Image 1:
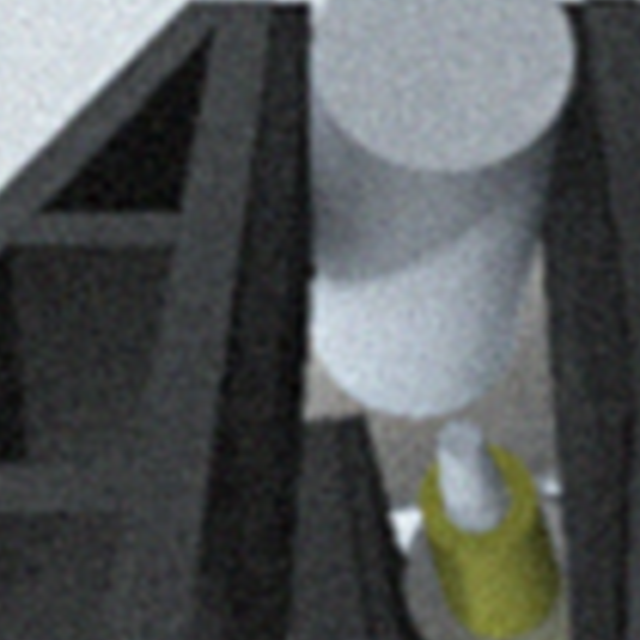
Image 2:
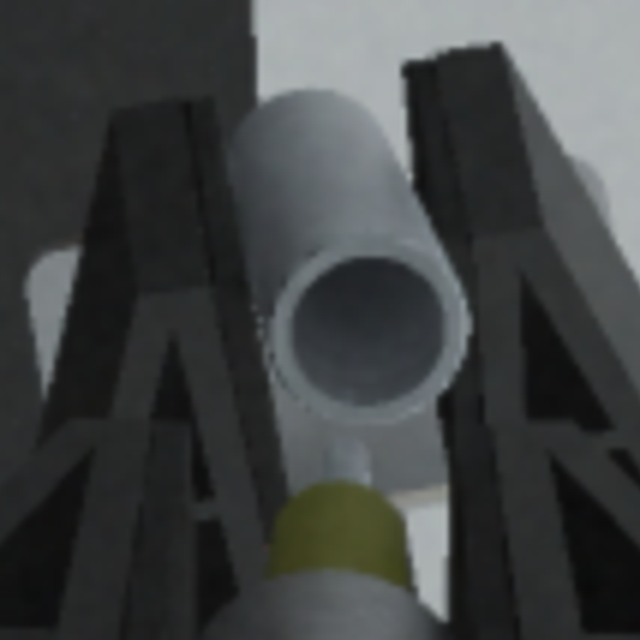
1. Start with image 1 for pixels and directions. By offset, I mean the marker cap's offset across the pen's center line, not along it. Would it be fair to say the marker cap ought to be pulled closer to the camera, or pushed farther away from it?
pulled
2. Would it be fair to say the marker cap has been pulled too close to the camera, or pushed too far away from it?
pushed
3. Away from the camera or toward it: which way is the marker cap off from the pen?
away
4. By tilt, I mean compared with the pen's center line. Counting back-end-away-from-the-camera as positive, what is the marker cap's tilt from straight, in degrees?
-5 degrees
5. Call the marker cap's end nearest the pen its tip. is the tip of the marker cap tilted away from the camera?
yes
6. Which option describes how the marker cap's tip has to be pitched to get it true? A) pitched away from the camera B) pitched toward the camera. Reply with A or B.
B
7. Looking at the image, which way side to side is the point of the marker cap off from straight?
Left
